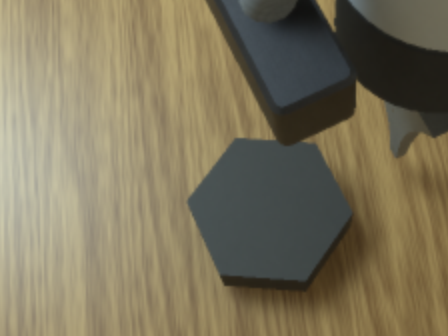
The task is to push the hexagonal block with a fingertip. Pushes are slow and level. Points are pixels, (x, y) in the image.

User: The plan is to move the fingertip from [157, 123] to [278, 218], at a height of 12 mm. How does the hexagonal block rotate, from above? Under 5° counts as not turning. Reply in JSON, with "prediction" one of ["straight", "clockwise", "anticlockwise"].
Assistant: {"prediction": "straight"}

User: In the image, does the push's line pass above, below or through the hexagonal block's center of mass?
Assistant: Through it

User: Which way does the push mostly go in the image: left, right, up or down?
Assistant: right
